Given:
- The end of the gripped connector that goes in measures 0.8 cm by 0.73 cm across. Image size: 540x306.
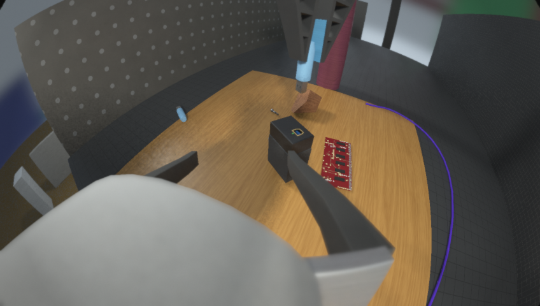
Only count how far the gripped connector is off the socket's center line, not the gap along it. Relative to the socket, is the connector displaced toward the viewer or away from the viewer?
Away from the viewer
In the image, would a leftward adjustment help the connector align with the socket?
No
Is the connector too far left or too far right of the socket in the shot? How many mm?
Left, 3 mm
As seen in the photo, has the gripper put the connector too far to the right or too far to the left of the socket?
It has put it too far to the left.
